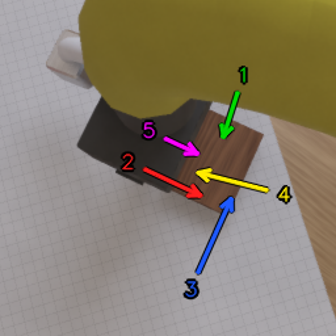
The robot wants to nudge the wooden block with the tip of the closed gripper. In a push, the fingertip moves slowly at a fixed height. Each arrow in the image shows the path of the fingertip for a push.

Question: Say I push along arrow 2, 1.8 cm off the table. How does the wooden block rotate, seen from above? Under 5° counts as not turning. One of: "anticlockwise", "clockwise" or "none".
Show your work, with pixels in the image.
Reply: The push goes from (145, 169) to (200, 195).
In the image, it goes mostly right.
The center of mass is at (215, 162).
The push's line passes below the center of mass.
Pushing right, below the center of mass, turns it counterclockwise.
Answer: anticlockwise
